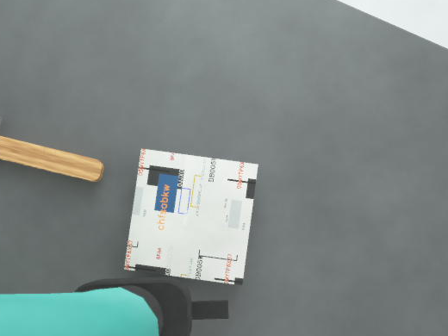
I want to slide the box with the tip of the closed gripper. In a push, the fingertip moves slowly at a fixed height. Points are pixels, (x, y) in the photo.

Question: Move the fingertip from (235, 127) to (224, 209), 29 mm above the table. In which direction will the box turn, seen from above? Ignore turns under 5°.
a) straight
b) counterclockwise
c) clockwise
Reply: c
